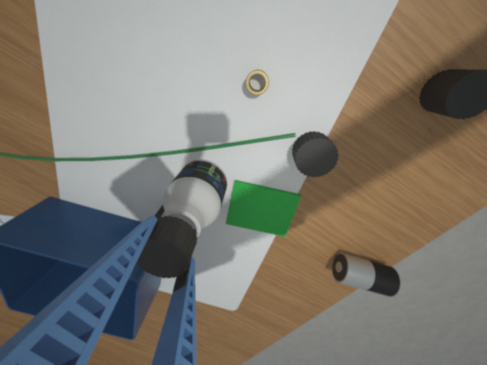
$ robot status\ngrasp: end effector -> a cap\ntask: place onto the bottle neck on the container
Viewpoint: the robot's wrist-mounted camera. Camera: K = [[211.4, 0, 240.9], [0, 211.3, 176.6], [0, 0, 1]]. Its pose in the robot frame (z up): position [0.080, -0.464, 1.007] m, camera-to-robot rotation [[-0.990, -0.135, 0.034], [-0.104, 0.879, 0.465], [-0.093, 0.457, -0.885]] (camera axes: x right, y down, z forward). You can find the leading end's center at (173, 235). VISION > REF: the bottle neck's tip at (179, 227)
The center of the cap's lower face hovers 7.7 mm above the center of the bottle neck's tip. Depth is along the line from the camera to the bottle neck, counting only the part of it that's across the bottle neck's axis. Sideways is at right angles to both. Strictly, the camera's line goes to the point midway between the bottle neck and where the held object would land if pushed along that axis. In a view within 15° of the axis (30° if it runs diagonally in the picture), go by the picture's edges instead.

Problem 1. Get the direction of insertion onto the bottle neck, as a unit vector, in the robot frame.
[0.00, 0.00, -1.00]
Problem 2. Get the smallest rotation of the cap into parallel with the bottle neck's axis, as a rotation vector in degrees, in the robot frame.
[0, 0, 0]
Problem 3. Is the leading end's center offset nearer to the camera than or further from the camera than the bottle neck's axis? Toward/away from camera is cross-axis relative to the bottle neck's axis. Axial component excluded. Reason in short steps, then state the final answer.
Leading end at (173, 235), bottle neck at (179, 227)
Gap along the axis ≈ 7.7 mm
Pushed straight on, it lands at (177, 228)
Its miss has a component of 2.2 px further from the camera
Scale that way ≈ 0.97 px/mm
Offset = 2.2 / 0.97 = 2.3 mm
=> further
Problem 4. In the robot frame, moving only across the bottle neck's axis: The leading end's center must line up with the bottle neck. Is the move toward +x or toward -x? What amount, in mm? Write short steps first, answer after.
Move to the right ≈ 1.3 mm, along [-0.92, 0.39, 0.00]
Move further from the camera ≈ -2.3 mm, along [0.39, 0.92, 0.00]
x: 1.3 × -0.92 + -2.3 × 0.39 = -2.1 mm
=> 2.1 mm -x
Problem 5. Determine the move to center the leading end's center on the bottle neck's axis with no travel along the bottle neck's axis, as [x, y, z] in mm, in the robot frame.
[-2.1, -1.6, 0.0]
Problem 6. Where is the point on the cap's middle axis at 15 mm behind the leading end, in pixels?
(164, 251)
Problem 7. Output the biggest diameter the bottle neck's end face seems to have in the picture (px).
41
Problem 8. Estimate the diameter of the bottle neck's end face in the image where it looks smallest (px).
29
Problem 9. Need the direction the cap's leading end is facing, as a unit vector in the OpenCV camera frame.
[0.09, -0.46, 0.88]
